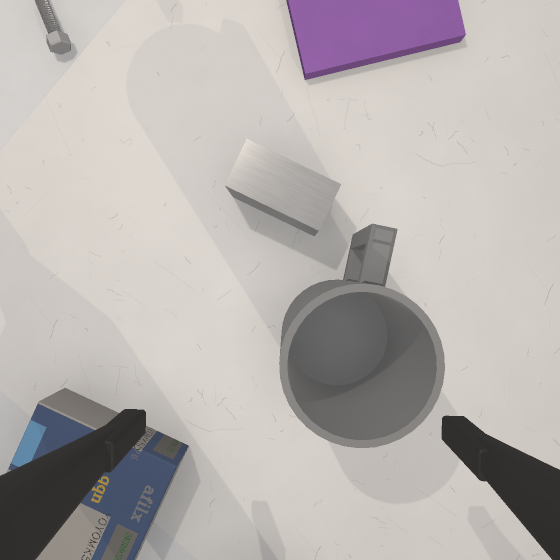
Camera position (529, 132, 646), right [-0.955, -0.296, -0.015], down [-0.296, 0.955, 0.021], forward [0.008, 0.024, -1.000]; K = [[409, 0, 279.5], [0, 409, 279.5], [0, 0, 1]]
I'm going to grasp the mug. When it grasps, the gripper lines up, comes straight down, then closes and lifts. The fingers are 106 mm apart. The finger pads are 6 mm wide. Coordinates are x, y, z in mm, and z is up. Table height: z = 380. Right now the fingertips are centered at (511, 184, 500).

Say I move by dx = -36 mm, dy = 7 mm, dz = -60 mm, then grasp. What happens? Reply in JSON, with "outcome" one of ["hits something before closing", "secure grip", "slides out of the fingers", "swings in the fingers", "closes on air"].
{"outcome": "slides out of the fingers"}

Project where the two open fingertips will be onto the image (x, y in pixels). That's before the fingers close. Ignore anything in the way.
(250, 412) and (460, 416)

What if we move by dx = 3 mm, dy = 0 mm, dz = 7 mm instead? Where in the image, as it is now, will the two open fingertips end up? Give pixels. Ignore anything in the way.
(129, 426) and (440, 433)

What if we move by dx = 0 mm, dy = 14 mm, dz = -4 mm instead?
(139, 453) and (425, 459)
